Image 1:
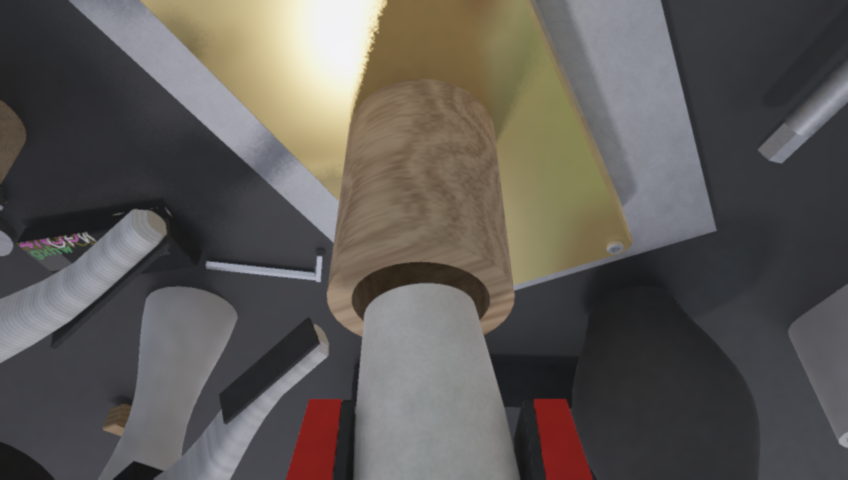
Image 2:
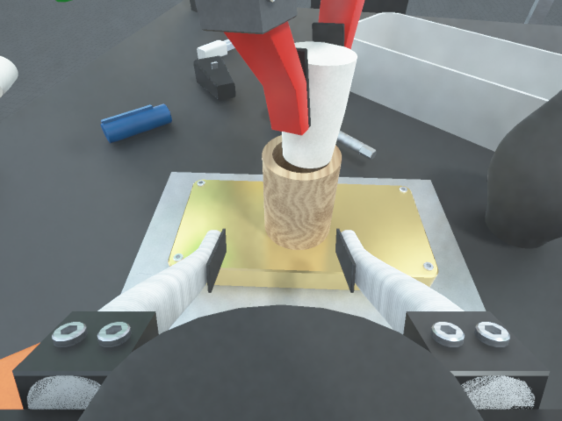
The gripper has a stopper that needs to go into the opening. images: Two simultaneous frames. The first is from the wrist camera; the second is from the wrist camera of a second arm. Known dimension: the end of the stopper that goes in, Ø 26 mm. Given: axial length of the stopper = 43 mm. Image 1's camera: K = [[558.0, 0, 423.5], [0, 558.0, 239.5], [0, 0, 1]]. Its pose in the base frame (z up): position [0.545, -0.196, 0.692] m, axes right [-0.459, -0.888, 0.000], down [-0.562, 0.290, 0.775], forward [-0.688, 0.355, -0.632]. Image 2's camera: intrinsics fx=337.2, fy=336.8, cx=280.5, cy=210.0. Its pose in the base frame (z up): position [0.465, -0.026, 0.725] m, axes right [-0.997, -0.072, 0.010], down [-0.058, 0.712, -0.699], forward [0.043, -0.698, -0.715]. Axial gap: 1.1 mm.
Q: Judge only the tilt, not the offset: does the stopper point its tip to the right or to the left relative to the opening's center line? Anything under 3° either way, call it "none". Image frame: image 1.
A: left
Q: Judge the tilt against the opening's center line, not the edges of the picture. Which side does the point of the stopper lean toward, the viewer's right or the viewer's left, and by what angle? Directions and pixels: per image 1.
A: The viewer's left, 4.9°
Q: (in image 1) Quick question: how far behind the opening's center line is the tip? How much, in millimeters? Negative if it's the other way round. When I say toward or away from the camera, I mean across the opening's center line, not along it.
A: 2.7
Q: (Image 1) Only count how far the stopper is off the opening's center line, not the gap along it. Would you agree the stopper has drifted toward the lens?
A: No
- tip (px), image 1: (420,315)
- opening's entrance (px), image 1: (420,303)
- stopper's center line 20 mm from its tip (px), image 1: (429,413)
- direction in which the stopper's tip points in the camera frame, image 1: [-0.09, -0.77, 0.63]
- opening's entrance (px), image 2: (301,154)
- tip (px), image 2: (307,154)
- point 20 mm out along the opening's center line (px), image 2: (304,114)
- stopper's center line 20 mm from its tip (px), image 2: (312,112)
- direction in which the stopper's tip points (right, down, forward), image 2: [-0.05, 0.75, 0.66]
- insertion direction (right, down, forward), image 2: [-0.01, 0.70, 0.71]
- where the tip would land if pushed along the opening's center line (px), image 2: (306,156)
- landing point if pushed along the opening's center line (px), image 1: (420,310)
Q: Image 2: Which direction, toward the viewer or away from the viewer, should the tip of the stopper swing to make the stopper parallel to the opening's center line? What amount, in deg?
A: 4.5° away
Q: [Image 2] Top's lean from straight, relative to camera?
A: 4.5° away from the camera.
